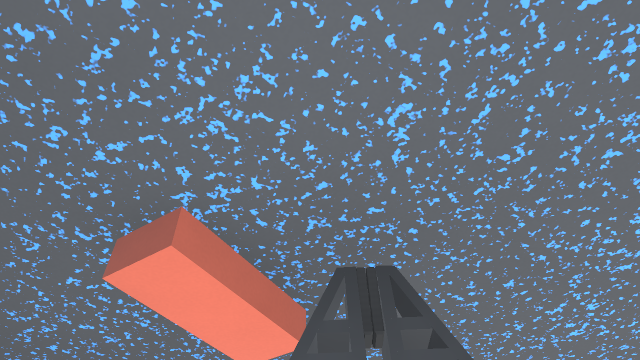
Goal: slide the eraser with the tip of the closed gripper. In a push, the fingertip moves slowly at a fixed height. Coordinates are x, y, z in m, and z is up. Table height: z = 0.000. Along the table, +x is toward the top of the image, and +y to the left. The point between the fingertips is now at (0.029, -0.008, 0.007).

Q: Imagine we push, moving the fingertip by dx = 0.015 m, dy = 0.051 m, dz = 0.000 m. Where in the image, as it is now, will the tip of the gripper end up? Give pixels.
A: (133, 239)

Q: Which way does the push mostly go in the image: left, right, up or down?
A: left

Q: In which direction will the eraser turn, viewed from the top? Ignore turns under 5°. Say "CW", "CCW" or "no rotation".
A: CCW

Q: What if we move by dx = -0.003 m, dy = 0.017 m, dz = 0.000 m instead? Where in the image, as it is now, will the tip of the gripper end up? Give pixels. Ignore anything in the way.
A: (293, 283)

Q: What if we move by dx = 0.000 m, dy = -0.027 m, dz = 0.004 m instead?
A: (481, 286)

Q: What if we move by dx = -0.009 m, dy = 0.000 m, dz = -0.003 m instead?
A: (361, 286)
